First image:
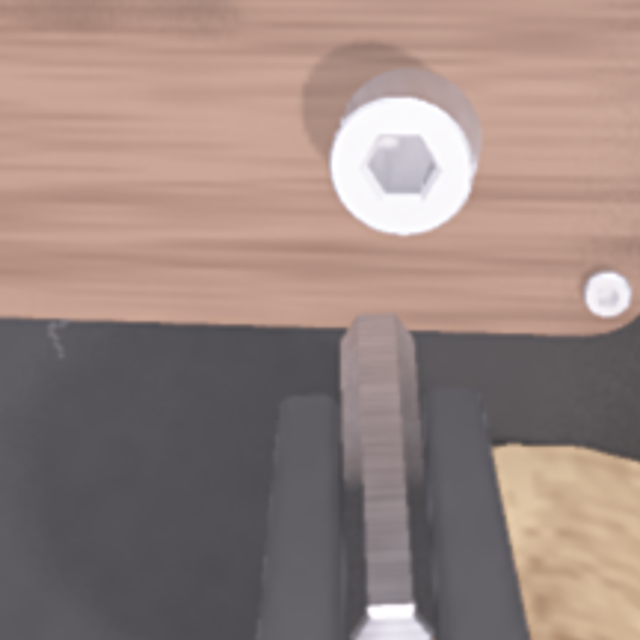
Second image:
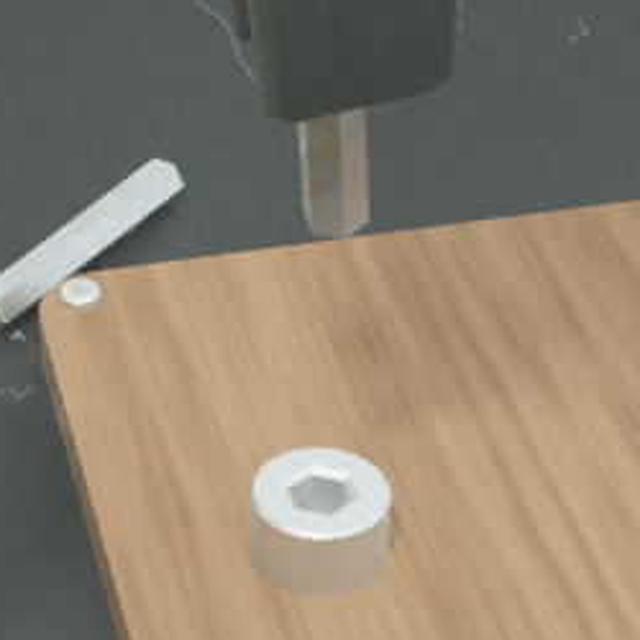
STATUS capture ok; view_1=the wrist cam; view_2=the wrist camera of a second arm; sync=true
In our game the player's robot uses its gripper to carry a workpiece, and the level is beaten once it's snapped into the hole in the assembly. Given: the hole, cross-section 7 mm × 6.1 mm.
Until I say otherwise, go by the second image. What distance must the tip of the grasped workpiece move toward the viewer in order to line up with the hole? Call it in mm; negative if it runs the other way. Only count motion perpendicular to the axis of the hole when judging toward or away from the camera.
-2.6
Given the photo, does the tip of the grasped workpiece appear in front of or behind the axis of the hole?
In front
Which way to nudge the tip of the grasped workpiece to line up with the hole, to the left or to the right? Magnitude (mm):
0.4 mm left
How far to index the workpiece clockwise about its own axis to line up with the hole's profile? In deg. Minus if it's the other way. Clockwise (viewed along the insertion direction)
0
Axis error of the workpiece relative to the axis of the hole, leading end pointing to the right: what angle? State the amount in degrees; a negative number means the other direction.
4
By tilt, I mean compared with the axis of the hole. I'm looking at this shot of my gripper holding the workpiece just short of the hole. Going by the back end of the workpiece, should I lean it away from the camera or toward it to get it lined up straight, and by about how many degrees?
Away from the camera, 11°
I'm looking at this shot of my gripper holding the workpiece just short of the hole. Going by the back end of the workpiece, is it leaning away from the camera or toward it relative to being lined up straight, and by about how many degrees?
Toward the camera, 11°
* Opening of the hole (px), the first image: (400, 169)
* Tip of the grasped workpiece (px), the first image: (376, 338)
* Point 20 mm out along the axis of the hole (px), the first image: (372, 254)
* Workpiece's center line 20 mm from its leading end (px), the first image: (384, 481)
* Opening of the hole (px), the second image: (320, 489)
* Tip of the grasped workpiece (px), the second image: (336, 219)
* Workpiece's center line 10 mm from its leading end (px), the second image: (332, 142)
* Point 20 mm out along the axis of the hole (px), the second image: (327, 337)
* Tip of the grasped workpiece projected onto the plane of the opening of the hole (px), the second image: (322, 506)
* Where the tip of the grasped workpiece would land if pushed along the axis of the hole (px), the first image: (426, 173)
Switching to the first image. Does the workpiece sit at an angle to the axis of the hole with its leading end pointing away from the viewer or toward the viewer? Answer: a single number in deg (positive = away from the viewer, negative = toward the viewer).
-4
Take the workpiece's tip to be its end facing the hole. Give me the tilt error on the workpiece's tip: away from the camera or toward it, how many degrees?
Toward the camera, 4°
